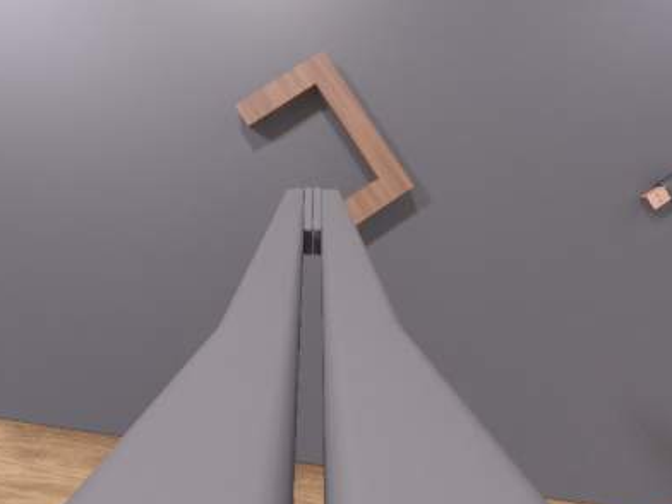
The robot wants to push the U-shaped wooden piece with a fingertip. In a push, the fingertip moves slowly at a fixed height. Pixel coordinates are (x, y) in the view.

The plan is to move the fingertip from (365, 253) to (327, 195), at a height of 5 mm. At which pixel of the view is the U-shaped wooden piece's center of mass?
(335, 138)

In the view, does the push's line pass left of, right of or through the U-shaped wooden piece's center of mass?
Left of it

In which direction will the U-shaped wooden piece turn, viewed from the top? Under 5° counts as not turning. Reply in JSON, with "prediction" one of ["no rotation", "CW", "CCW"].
{"prediction": "CW"}
